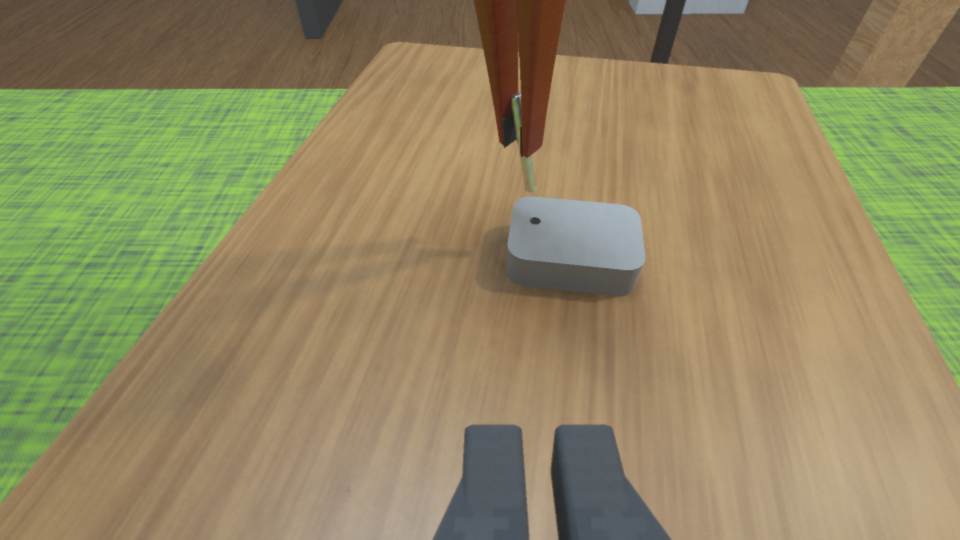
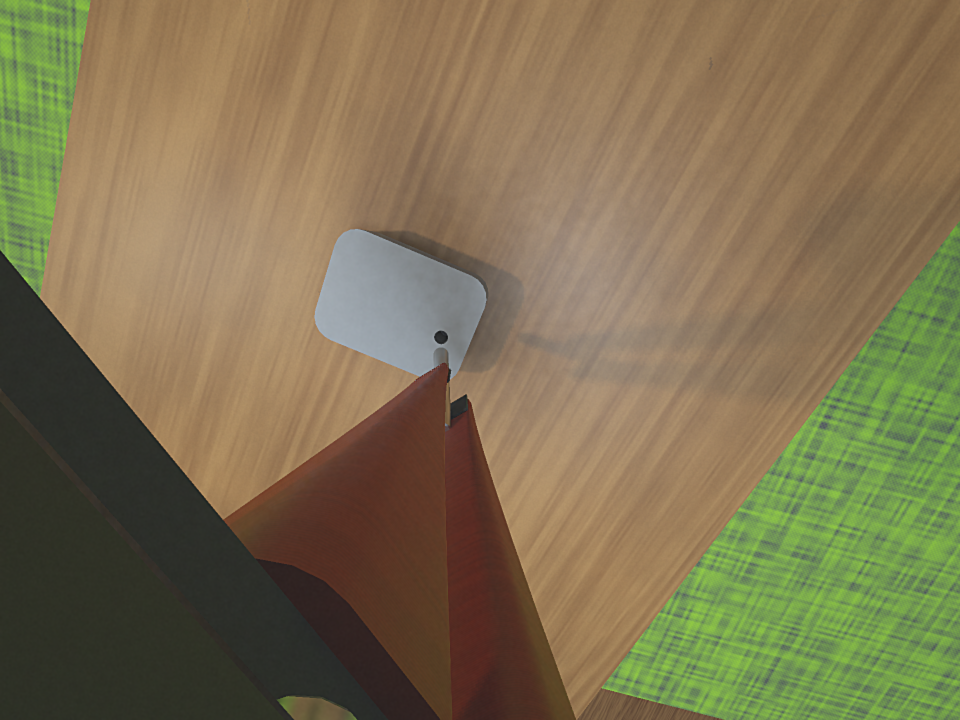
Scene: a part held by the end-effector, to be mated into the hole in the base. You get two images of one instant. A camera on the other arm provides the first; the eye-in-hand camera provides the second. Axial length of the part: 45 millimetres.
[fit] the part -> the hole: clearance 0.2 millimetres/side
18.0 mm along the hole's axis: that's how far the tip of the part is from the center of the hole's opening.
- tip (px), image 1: (531, 190)
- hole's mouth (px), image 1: (535, 220)
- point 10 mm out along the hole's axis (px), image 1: (536, 205)
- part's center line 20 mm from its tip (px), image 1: (524, 150)
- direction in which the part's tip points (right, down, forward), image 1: [0.21, 0.81, 0.55]
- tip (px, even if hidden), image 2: (441, 353)
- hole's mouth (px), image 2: (441, 337)
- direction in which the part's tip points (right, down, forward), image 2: [-0.09, -0.51, 0.86]
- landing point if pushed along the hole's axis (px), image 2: (447, 342)
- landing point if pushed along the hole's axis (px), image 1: (528, 218)
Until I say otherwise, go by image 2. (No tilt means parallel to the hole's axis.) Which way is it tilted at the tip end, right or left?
left
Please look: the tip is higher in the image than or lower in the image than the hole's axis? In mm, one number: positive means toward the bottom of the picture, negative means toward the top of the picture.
+2.3
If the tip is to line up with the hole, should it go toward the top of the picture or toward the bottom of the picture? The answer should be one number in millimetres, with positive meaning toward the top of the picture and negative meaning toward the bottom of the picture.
+2.3
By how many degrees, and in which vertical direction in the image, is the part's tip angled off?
16° up
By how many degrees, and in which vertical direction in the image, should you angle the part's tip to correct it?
16° down
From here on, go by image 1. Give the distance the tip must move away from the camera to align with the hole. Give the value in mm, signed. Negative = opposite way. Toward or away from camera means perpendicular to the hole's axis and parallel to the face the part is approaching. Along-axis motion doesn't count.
-1.1
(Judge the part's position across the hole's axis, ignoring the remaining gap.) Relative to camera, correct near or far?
Near
